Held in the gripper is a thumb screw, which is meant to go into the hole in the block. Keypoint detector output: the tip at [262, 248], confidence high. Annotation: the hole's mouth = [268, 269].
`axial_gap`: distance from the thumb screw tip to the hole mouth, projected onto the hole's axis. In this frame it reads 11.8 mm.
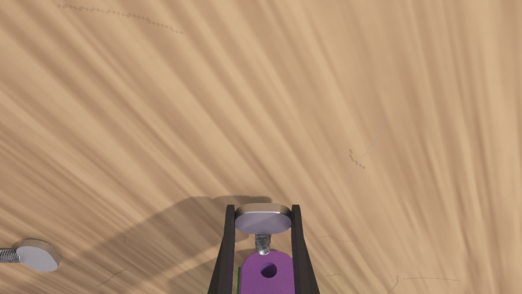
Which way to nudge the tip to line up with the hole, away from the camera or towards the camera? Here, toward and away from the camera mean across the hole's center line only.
Towards
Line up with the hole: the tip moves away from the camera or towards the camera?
Towards
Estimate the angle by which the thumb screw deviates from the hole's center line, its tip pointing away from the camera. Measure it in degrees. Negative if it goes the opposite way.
4.6
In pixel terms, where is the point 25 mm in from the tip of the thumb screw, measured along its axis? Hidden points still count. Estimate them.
[263, 212]
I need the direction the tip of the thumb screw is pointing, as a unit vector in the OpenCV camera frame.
[0.00, 0.71, 0.71]
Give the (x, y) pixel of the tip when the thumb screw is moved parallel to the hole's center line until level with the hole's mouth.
[262, 264]
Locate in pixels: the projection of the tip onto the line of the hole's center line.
[269, 253]
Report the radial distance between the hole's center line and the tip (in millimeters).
3 mm
